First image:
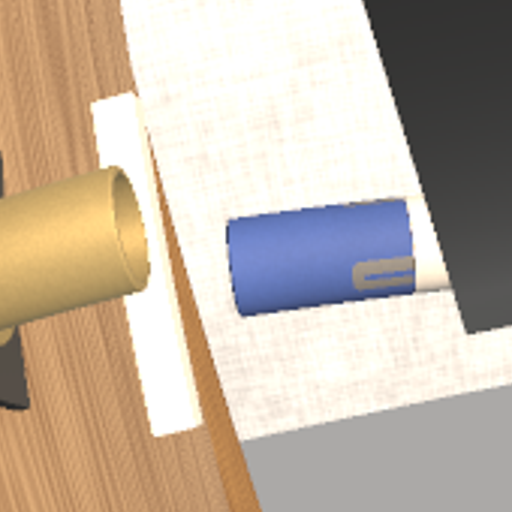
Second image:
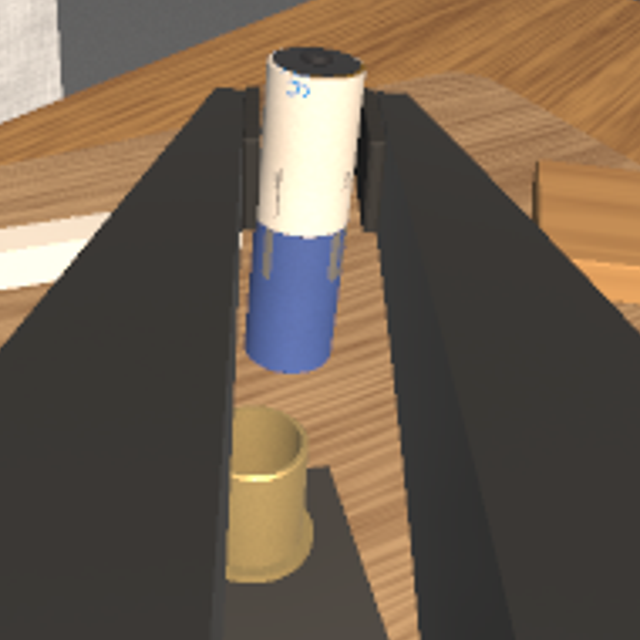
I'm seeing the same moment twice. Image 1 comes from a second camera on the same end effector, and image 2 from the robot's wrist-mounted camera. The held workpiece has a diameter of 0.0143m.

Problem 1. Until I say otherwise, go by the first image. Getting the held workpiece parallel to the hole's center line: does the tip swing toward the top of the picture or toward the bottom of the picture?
down
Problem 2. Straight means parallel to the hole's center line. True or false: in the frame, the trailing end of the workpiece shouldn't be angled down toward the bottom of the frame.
True
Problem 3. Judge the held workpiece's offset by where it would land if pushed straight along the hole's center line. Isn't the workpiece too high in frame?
No
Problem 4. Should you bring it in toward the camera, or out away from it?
In toward the camera
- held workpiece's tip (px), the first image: (233, 268)
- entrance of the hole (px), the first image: (131, 227)
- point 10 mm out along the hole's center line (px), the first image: (201, 209)
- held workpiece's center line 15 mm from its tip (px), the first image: (337, 254)
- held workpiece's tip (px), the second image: (287, 349)
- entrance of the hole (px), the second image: (253, 440)
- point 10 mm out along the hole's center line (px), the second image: (255, 395)
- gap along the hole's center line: 11.9 mm
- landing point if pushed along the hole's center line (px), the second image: (284, 403)
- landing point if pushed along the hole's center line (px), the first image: (153, 287)
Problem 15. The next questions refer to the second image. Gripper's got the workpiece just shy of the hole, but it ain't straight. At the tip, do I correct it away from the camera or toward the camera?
Away
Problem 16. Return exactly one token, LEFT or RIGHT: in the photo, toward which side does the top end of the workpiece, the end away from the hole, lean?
RIGHT
